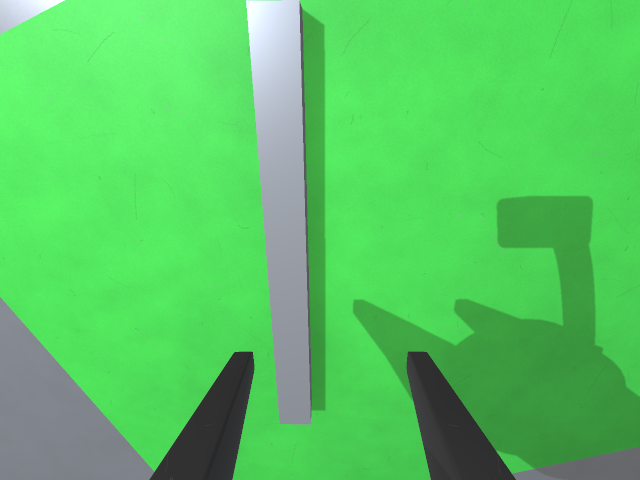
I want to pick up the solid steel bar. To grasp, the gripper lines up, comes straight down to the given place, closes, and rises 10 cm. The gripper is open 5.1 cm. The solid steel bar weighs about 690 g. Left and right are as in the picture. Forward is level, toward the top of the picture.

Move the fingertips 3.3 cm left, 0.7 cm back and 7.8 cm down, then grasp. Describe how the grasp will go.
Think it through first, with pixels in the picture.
Open fingertips: (220, 265) and (314, 265)
Their height above the table: 1.0 cm
Way in: clear.
The fingers overlap it by 0.9 cm from their tips.
Width at the pads: 1.9 cm
Once gripped, the pads press on it head-on.
Weight: about 690 g
Center of mass: (288, 258), 0.4 cm horizontally from the middle of where it's gripped
The pads can hold that.
Answer: It's held firmly, and lifts cleanly.
